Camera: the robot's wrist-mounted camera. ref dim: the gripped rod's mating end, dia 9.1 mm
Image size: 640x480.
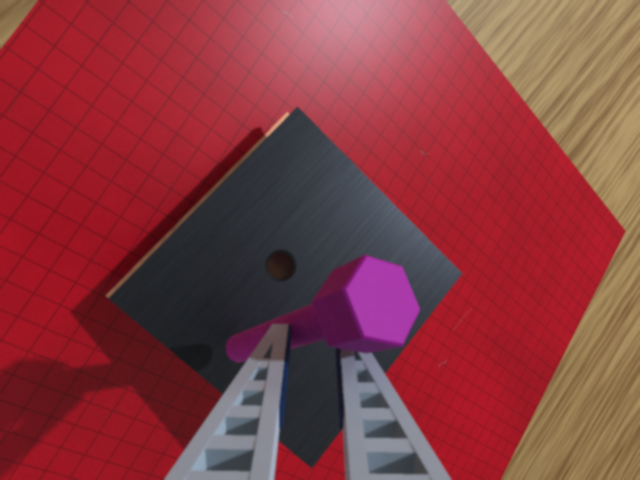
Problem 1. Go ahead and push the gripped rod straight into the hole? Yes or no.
No. Swing the gripped rod's rear end 15.5° to the left and 15.7° toward the bottom of the picture, pivoting on its tip. Shift the gripped rod 16.9 mm to the right and 27.0 mm toward the top of the picture. Then push it straight in.

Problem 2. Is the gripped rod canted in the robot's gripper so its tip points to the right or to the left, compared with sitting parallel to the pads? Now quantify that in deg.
Left, 29.8°
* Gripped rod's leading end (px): (238, 348)
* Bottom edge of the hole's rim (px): (280, 278)
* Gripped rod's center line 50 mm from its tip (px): (315, 322)
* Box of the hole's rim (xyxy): [267, 252, 293, 278]
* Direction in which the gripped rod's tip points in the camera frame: [-0.51, 0.31, 0.80]
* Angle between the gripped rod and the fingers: 51.6°

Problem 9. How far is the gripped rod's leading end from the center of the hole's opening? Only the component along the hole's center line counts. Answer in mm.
Can't tell exactly from nearly end-on: probably 0 to 18 mm. A look from the side would settle it.
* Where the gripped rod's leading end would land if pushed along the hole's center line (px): (234, 340)
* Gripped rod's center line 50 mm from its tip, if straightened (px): (262, 387)
